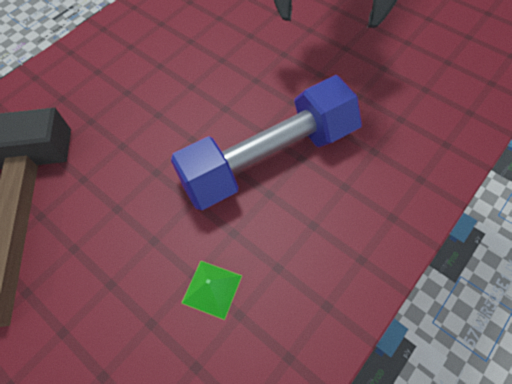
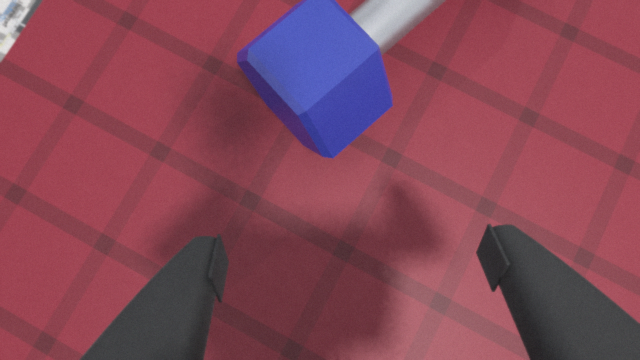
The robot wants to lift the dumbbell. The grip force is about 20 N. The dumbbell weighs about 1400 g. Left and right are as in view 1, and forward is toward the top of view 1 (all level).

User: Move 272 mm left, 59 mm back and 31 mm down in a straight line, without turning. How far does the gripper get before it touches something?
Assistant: All the way
